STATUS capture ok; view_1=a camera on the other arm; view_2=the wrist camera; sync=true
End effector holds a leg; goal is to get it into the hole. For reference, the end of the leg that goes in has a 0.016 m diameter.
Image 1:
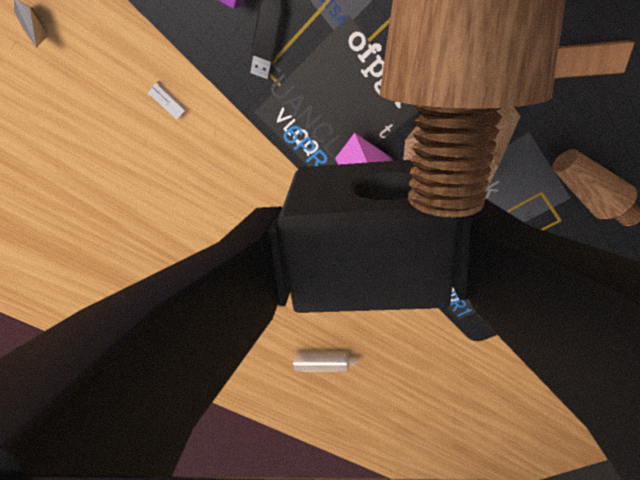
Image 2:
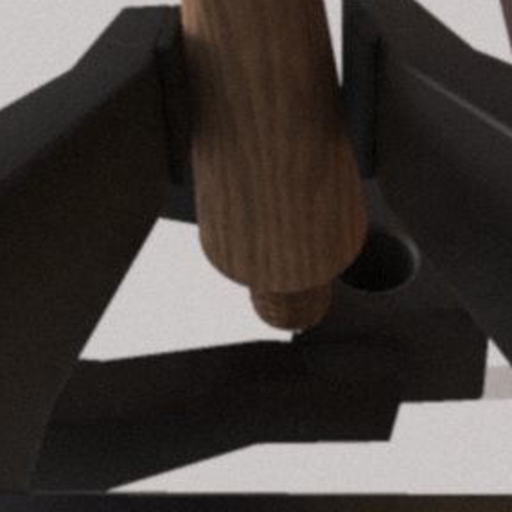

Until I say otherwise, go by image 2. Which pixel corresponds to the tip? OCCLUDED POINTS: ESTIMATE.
(290, 297)

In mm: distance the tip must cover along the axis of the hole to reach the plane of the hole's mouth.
2.4 mm

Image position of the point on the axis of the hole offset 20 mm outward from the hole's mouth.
(368, 185)

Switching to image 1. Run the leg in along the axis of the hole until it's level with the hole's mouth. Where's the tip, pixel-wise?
(444, 212)

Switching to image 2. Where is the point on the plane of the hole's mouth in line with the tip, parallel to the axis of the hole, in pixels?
(291, 305)

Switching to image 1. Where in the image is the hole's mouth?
(386, 184)

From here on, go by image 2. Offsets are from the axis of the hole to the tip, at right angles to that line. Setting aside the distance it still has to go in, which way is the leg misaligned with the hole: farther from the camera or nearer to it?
Nearer

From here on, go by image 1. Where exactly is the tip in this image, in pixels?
(445, 202)

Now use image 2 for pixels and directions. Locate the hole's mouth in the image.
(372, 256)

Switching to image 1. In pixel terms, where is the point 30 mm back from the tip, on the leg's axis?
(467, 43)

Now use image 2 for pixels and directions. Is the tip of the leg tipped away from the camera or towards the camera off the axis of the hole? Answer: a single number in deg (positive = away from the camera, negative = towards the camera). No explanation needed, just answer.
3.3

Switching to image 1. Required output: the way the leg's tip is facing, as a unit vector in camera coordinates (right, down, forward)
[0.03, 0.86, 0.50]

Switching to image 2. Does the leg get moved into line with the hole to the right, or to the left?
right

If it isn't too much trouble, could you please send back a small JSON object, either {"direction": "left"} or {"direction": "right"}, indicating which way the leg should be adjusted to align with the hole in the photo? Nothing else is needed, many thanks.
{"direction": "right"}

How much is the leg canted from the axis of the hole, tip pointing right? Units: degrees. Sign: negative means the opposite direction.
-0.7

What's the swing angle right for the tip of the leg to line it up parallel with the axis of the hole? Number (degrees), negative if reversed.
0.7

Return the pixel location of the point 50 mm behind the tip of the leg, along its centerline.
(264, 97)

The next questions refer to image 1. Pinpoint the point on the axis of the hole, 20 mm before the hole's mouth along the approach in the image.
(385, 104)
